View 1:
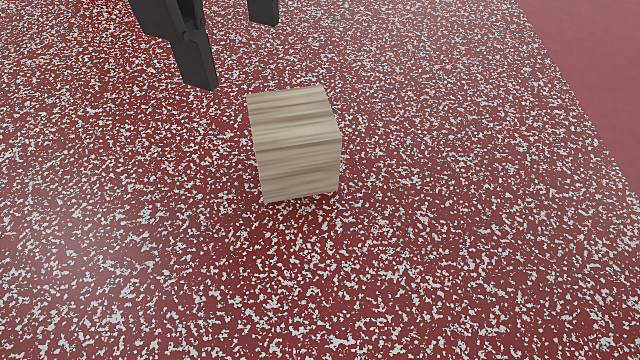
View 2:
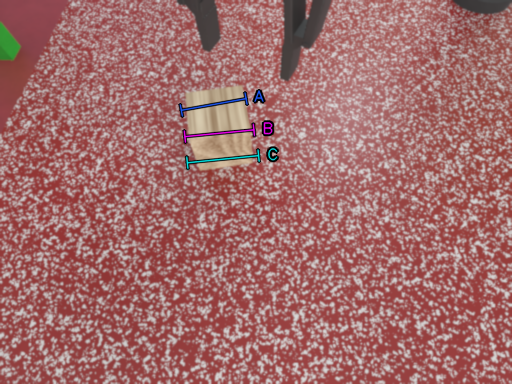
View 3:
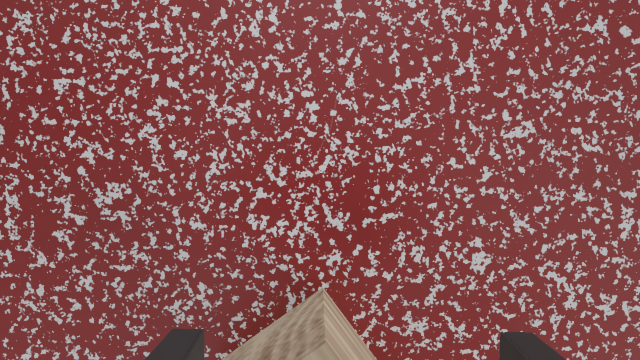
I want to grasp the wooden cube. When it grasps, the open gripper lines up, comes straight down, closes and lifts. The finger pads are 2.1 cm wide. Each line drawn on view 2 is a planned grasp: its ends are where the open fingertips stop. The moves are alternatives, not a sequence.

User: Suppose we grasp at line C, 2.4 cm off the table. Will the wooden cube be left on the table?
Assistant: No.

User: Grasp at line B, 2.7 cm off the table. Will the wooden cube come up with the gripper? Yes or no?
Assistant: Yes

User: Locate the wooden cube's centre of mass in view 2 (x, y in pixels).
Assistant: (220, 129)
